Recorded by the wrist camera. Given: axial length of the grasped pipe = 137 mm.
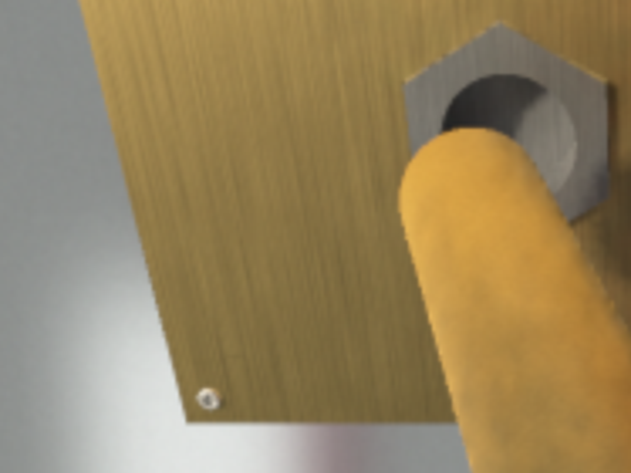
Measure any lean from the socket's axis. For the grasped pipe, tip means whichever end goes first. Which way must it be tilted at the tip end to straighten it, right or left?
right
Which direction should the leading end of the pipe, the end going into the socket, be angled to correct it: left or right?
right
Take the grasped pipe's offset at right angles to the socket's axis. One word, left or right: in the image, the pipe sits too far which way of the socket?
left
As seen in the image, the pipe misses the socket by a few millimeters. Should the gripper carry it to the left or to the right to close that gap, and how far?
To the right, 3 mm
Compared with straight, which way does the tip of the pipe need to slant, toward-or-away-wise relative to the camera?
Toward the camera
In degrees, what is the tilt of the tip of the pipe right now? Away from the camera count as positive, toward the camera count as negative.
+8°
